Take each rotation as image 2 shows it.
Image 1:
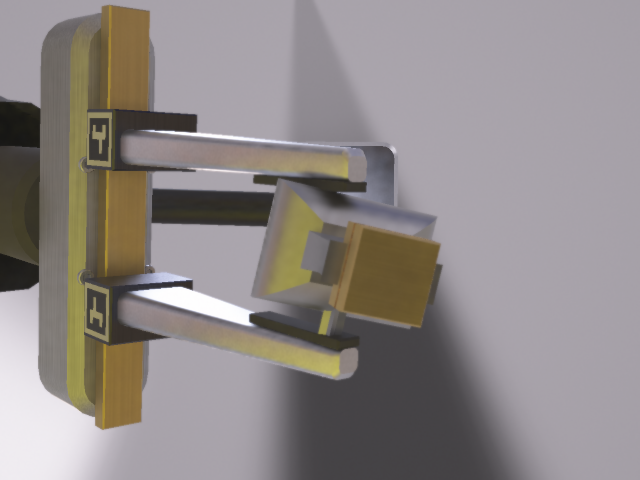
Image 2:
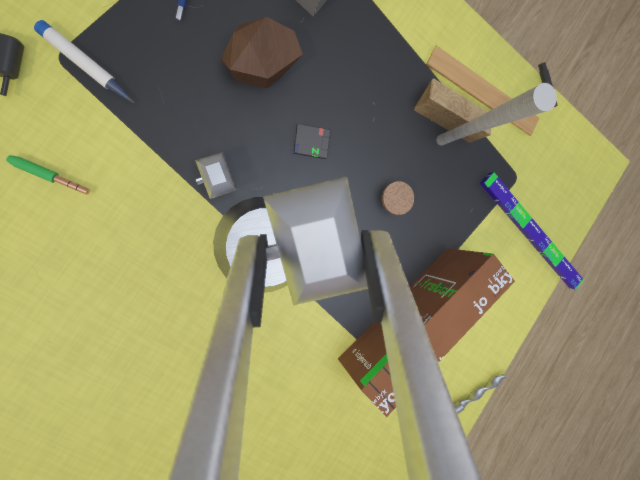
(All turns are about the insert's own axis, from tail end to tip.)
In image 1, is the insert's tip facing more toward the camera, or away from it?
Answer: Toward
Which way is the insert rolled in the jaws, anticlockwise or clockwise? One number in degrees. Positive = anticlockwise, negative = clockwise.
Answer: 11
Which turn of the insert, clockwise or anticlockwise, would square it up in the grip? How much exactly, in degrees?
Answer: Clockwise, 11°
